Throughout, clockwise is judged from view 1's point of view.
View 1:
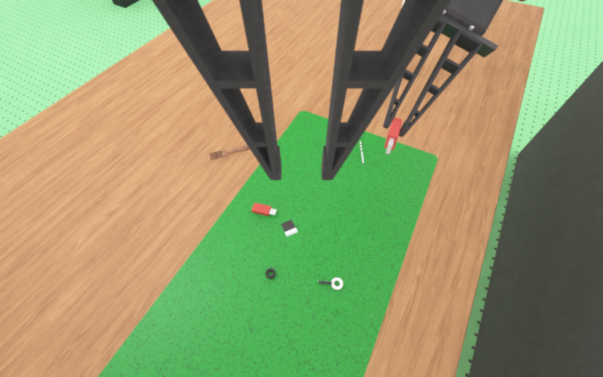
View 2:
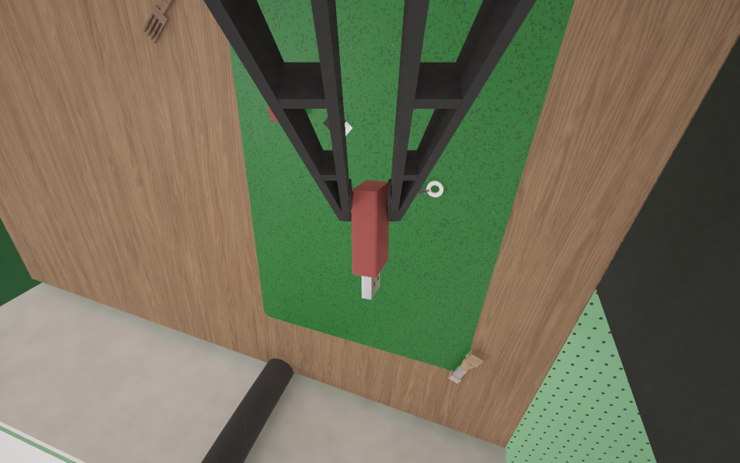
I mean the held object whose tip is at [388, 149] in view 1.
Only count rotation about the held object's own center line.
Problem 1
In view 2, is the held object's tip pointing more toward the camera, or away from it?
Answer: Away
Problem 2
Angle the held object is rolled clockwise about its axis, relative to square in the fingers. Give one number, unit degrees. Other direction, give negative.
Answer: -18
